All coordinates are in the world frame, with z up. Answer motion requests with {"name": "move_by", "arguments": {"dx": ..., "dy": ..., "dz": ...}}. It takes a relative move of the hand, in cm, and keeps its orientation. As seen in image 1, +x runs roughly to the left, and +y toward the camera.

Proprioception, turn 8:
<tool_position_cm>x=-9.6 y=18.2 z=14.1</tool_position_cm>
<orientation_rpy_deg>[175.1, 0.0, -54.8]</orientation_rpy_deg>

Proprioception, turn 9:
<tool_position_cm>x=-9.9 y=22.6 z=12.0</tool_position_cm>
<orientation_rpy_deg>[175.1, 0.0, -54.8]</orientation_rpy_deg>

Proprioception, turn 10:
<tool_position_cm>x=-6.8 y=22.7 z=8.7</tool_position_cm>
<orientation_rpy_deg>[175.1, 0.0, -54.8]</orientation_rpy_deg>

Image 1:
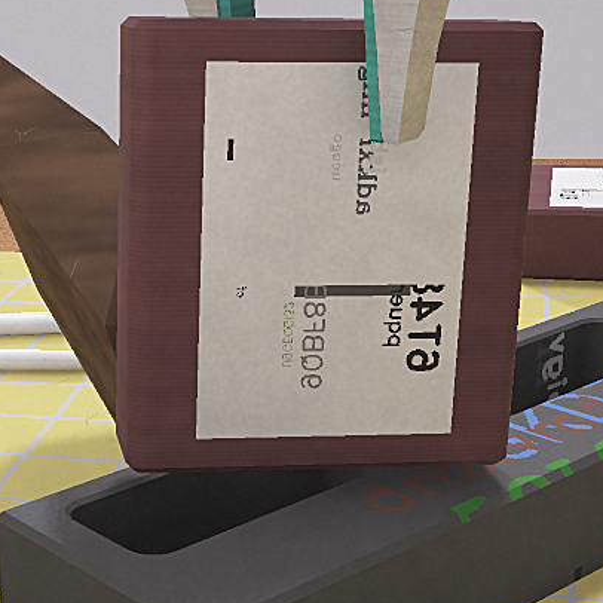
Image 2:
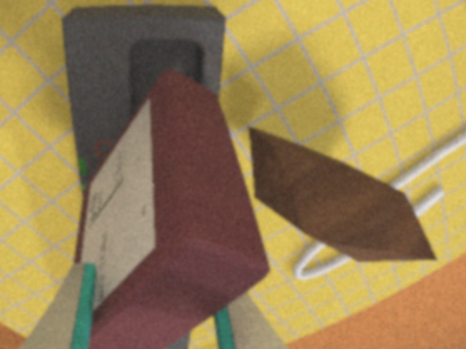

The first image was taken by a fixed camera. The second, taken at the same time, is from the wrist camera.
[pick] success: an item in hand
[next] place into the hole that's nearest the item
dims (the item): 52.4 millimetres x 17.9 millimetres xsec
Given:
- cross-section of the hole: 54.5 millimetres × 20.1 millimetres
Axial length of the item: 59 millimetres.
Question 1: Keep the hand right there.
{"name": "move_by", "arguments": {"dx": 0.0, "dy": 0.0, "dz": 0.0}}
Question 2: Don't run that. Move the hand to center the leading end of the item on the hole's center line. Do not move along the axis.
{"name": "move_by", "arguments": {"dx": 0.7, "dy": -0.3, "dz": 0.0}}
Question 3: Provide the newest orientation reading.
[175.1, 0.0, -54.8]
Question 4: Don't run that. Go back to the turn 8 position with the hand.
{"name": "move_by", "arguments": {"dx": -2.8, "dy": -4.5, "dz": 5.4}}
